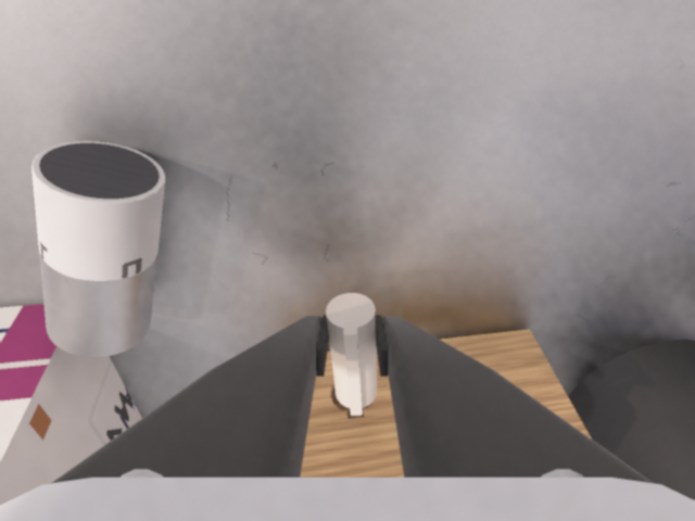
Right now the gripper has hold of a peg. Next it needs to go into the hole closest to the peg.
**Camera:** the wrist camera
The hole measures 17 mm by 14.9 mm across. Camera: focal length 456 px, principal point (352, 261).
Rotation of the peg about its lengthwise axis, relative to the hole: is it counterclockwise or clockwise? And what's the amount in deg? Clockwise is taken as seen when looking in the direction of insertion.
Clockwise, 7 degrees

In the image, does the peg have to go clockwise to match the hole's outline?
No.

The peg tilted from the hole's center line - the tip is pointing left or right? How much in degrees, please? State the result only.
Right, 1 degree

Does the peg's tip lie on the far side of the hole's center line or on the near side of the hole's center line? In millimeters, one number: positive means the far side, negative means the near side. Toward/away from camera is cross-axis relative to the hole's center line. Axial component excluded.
-5.8

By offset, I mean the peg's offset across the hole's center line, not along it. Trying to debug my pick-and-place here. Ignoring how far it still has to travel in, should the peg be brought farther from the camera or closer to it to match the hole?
Farther
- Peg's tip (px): (356, 390)
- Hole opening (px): (353, 391)
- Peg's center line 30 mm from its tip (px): (351, 326)
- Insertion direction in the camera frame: [0.02, 0.77, 0.63]
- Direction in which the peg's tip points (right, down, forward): [0.05, 0.77, 0.64]
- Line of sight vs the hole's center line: 35 degrees
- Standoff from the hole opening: 9.1 mm
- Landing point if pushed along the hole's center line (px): (356, 406)
